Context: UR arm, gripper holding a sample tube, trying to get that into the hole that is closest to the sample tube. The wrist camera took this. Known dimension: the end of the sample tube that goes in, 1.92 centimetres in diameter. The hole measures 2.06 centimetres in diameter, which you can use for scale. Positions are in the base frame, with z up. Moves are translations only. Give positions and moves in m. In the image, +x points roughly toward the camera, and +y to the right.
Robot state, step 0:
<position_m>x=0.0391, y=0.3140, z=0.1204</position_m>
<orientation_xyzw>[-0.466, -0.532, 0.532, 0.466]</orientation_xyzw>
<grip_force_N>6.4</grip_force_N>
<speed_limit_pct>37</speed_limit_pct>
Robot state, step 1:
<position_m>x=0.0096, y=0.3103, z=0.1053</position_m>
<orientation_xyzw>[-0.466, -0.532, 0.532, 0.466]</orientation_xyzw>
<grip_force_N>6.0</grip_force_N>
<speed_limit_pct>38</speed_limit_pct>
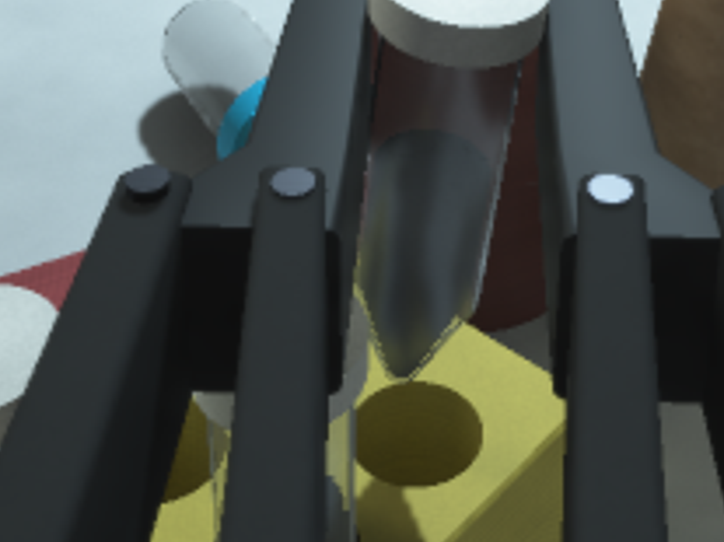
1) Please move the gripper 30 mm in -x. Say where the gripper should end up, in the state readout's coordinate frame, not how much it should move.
x=-0.0204, y=0.3103, z=0.1053

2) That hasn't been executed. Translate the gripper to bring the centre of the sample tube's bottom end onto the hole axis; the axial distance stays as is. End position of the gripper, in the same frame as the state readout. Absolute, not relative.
x=0.0101, y=0.3128, z=0.1053

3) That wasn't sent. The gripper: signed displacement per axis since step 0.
x=-0.0295, y=-0.0037, z=-0.0151
